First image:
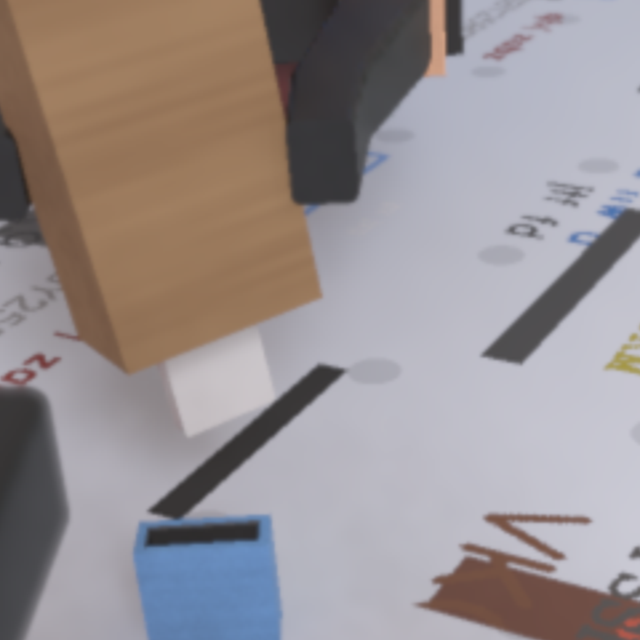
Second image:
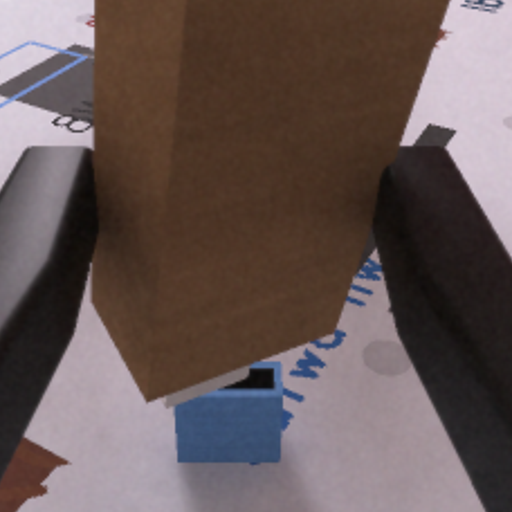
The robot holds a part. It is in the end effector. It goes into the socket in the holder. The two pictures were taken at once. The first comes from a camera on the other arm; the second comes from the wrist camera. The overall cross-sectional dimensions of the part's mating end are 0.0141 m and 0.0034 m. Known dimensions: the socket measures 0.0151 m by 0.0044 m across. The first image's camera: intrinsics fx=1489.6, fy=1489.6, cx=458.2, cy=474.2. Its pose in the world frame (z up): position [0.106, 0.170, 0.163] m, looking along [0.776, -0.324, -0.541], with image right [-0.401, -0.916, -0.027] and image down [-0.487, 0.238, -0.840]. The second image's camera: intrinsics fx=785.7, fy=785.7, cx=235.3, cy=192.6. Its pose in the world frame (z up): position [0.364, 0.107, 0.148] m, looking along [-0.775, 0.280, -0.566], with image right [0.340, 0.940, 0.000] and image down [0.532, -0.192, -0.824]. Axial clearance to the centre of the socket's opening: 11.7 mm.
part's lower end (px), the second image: [201, 385]
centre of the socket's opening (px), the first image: [202, 533]
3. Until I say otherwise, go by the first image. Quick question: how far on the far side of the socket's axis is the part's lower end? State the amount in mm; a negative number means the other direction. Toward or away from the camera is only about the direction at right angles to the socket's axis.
+11.3
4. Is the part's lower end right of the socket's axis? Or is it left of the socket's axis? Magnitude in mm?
right, 5.5 mm
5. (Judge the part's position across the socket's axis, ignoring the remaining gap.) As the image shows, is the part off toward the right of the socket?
Yes
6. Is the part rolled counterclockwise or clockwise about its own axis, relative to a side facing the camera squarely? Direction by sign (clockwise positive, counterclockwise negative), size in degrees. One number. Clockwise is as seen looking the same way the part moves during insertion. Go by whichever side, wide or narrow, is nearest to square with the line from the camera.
-19
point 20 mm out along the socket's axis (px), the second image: [227, 290]
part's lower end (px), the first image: [227, 415]
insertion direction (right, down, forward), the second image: [0.00, 0.82, 0.57]
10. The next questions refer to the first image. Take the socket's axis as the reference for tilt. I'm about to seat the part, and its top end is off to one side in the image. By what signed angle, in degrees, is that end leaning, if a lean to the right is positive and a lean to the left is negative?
-7°
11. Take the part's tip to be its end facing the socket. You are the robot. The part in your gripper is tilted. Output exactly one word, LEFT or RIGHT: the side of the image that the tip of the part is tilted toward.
RIGHT
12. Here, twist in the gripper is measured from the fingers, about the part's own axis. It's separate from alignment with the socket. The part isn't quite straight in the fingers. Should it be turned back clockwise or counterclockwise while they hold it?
It should be turned back clockwise, 30 degrees.
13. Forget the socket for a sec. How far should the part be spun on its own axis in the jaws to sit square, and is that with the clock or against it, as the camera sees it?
30 degrees with the clock
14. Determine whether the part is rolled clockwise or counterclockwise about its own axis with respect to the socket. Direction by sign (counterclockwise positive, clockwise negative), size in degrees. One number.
+30
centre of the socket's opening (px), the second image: [228, 378]
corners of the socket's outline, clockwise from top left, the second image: [185, 369], [272, 369], [272, 388], [183, 388]
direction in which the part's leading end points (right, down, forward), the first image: [0.17, 0.86, 0.48]
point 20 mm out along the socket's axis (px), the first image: [184, 408]
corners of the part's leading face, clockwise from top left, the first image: [179, 430], [263, 394], [273, 401], [188, 437]
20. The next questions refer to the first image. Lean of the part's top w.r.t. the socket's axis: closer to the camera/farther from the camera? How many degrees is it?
farther, 5 degrees
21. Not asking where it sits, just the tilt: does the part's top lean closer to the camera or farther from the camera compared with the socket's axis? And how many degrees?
farther, 5 degrees
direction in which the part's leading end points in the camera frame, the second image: [-0.14, 0.77, 0.62]
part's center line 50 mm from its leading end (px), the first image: [129, 63]
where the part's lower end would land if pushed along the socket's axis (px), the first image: [236, 484]
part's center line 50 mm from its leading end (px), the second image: [251, 104]
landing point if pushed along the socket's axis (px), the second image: [203, 435]
